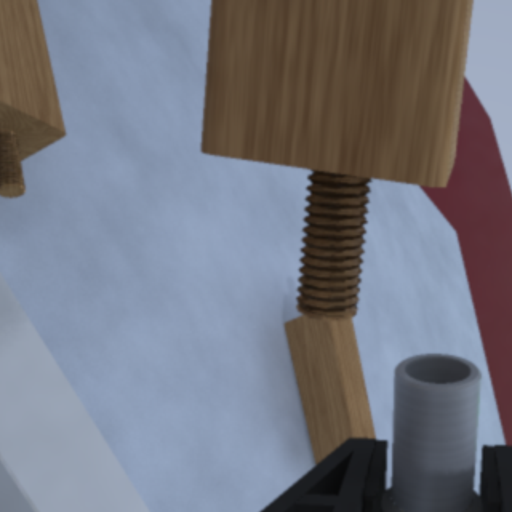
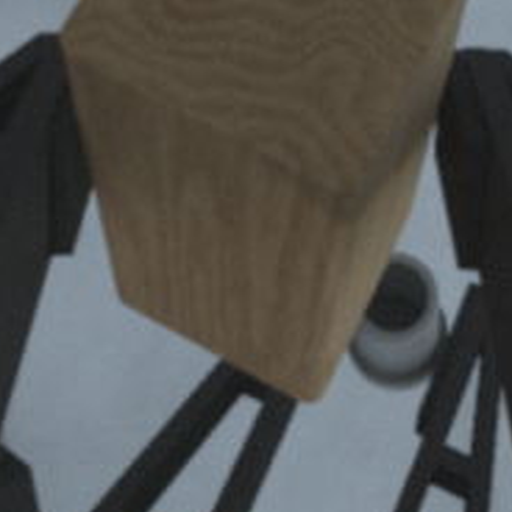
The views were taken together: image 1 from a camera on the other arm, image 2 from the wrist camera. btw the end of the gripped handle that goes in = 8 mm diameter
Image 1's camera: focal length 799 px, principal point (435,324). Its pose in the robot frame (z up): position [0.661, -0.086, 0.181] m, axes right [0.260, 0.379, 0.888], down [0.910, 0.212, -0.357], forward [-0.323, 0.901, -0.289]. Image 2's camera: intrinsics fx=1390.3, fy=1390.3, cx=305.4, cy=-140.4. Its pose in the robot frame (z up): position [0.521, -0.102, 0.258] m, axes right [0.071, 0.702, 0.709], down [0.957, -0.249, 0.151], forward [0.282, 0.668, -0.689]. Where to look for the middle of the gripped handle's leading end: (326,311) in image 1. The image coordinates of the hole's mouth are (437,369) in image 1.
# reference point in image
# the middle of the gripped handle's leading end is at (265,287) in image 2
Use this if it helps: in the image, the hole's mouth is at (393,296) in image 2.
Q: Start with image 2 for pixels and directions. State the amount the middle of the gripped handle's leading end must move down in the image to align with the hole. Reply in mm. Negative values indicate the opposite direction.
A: -1.0

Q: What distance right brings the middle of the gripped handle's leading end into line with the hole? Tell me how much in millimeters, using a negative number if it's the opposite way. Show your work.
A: Tip at (265,287), hole at (393,296)
Gap along the axis ≈ 10.8 mm
Pushed straight in, it lands at (272,306)
Its miss has a component of 121.3 px left
Scale that way ≈ 7.41 px/mm
Offset = 121.3 / 7.41 = 16.4 mm
Answer: 16.4

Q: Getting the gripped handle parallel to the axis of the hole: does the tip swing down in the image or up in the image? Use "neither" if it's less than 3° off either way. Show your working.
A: Tip at (265,287)
50 mm back along its center line: (270,166)
If it were straight, that would be at (216,167)
The difference has a component of 0.5 px up in the image
At about 10.04 px/mm, that's 0.5 / 10.04 = 0.0 mm
Its rear end leans asin(0.0 / 50) = 0° that way
Answer: neither
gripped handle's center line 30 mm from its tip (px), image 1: (350,66)
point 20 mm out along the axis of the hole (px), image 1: (444,231)
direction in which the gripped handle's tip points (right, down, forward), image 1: [-0.13, 0.94, 0.31]
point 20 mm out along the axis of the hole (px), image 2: (391,259)
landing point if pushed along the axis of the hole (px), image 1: (327,388)

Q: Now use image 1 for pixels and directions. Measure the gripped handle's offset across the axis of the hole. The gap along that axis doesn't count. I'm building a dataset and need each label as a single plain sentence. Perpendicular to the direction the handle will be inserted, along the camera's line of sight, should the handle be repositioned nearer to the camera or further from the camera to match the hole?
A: It should be repositioned further from the camera.

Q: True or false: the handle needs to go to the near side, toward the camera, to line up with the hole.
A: False
